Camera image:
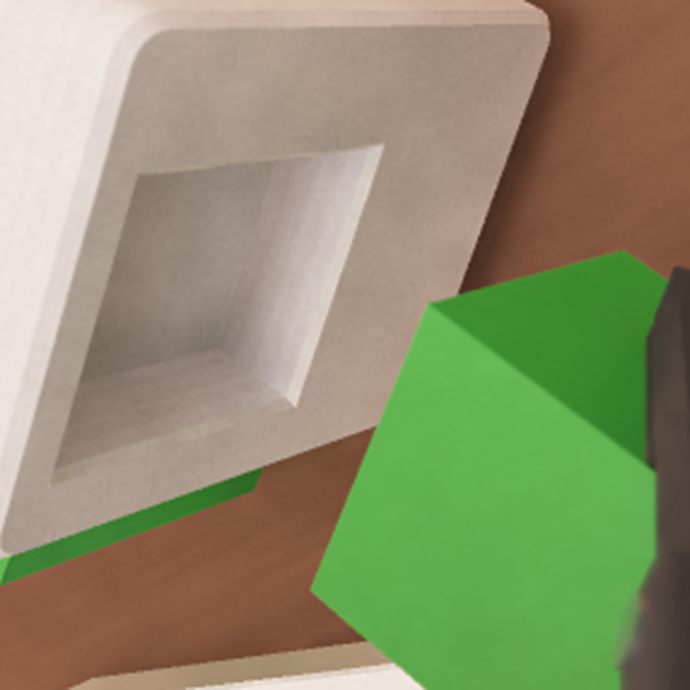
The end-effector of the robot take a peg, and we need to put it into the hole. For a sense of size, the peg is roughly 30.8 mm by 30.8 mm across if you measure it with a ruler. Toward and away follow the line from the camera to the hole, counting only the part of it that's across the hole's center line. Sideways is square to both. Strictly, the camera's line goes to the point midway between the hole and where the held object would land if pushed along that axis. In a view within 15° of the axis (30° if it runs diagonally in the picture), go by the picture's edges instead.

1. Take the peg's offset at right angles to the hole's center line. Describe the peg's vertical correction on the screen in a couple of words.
Move it down
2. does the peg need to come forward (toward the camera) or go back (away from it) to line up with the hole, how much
forward, 1 mm
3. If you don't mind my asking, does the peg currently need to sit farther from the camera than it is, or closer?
closer
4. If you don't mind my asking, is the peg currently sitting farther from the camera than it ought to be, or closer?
farther
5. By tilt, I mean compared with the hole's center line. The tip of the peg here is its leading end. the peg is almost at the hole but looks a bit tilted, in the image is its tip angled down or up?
its tip is angled up.
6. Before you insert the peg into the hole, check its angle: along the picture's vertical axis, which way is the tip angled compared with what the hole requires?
Up
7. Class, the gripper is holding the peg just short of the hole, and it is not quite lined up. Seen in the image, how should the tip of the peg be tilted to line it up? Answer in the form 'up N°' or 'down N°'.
down 3°
